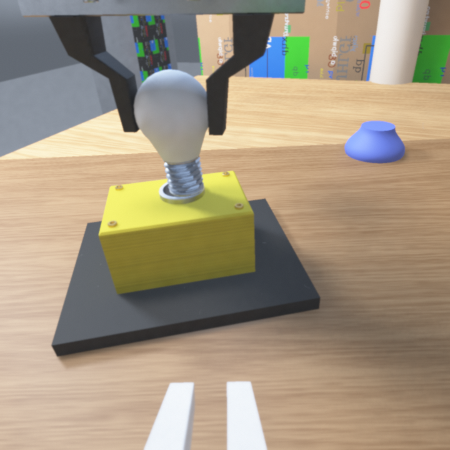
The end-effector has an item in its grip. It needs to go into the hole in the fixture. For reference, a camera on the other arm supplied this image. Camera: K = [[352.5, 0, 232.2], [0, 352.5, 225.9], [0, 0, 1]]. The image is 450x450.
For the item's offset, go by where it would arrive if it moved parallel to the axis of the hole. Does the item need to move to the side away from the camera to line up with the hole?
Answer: Yes
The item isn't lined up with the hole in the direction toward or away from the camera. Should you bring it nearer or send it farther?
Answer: Farther
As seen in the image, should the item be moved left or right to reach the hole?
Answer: Left
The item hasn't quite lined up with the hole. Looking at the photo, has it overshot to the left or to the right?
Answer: It has overshot to the right.
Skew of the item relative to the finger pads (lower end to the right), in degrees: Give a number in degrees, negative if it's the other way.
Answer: 4
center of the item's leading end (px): [186, 189]
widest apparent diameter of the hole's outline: 38 px
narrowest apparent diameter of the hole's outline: 17 px
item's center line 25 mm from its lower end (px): [178, 138]
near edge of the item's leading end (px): [188, 196]
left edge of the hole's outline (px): [162, 190]
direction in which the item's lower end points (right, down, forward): [0.08, 0.84, 0.54]
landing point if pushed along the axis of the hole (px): [187, 190]
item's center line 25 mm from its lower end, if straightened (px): [179, 138]
